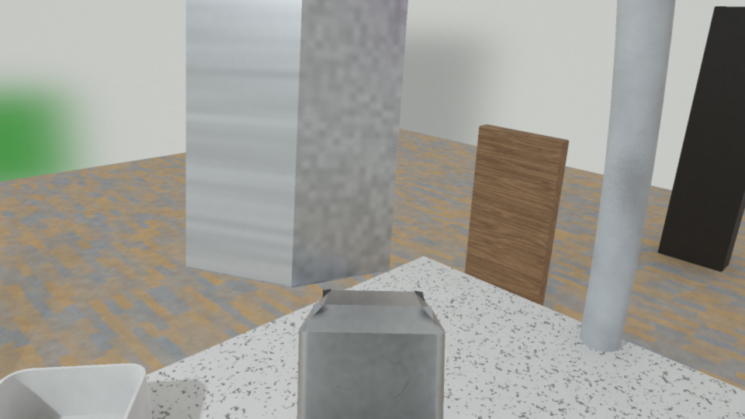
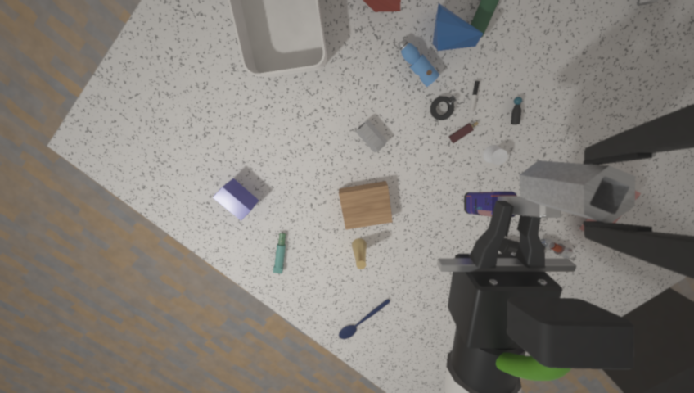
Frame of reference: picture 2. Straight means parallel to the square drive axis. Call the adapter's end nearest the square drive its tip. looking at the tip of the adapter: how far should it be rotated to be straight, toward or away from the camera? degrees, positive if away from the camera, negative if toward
+2°
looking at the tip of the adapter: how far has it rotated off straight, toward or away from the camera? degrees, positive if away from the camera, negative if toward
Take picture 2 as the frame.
-2°
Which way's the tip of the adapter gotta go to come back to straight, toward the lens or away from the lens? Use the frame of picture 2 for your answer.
Away
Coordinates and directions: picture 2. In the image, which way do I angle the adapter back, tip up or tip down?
Tip down
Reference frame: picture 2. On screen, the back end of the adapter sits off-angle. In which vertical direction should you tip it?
Up
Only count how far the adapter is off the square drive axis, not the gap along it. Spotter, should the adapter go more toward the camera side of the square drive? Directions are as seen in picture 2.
No
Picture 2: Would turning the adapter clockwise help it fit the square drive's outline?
No.
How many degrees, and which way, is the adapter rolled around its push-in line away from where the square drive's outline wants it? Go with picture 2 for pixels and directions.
21° clockwise.
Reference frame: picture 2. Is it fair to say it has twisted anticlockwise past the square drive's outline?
No
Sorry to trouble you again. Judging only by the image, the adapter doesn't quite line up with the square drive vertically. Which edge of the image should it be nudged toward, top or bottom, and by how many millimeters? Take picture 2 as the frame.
Bottom, 14 mm
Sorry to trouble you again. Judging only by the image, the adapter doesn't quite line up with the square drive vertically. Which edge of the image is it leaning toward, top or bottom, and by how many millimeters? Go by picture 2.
Top, 14 mm
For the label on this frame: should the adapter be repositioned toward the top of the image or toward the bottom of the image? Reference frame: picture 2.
Bottom
